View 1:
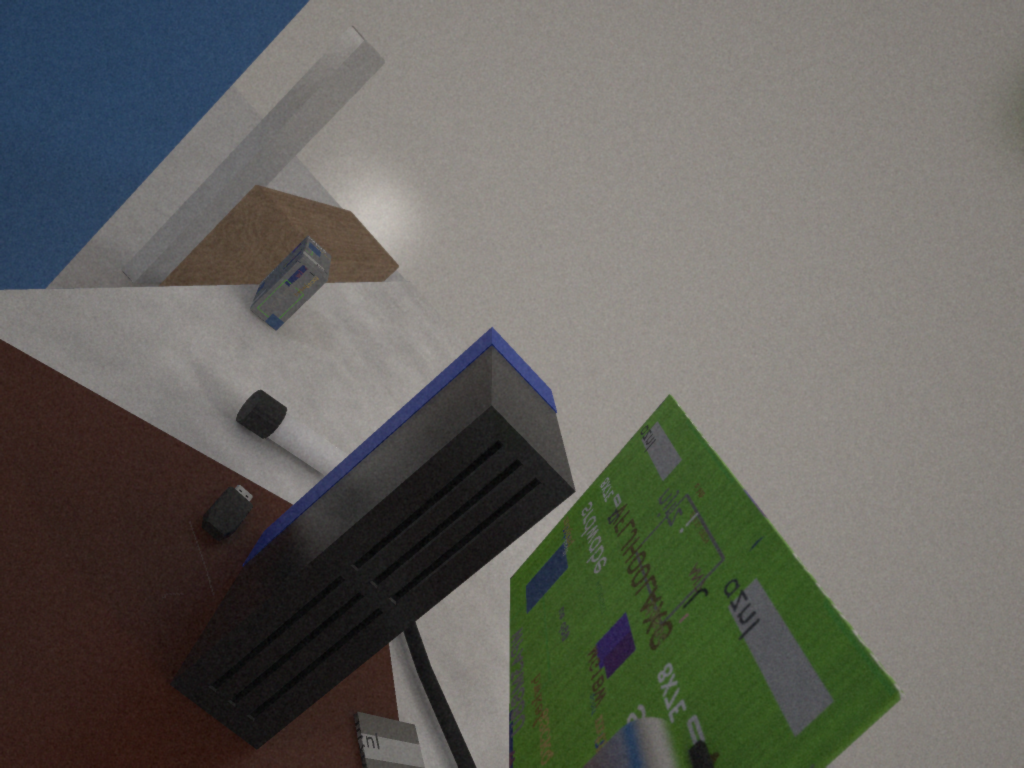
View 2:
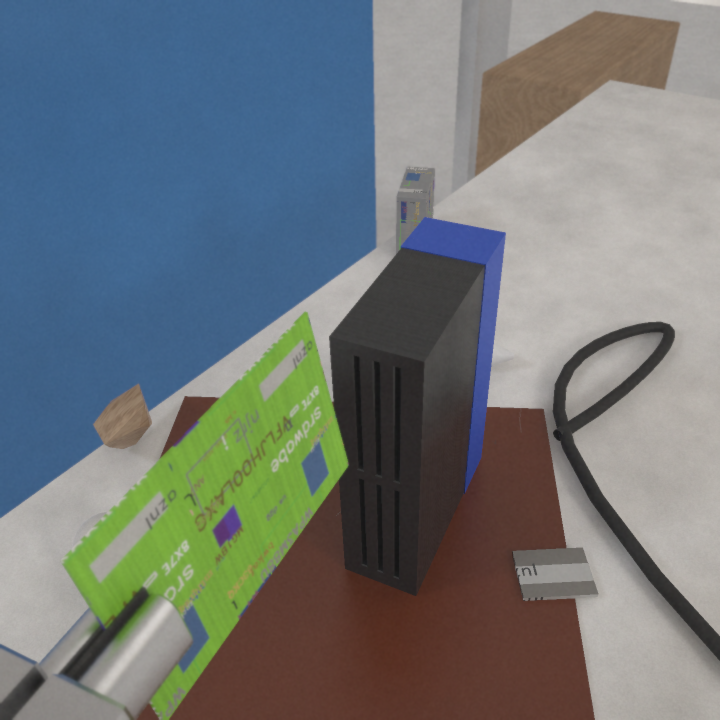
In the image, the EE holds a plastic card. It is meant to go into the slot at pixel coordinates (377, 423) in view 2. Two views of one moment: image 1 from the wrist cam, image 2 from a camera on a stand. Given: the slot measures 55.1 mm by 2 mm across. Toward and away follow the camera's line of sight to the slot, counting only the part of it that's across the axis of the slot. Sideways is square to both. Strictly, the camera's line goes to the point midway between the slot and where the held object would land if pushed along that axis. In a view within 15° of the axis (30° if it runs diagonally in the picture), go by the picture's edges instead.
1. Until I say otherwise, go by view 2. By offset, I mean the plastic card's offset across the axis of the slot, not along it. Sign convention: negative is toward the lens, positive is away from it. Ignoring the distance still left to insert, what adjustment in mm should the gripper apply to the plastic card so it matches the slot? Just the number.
40.3
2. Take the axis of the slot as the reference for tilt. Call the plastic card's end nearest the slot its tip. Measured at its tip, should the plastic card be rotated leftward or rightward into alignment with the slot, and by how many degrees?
Leftward, 2°
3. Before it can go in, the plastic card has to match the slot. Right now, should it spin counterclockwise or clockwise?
clockwise
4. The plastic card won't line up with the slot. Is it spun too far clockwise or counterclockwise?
It's spun 11° too far counterclockwise.
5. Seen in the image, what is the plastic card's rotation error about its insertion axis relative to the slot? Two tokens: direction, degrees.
anticlockwise 11
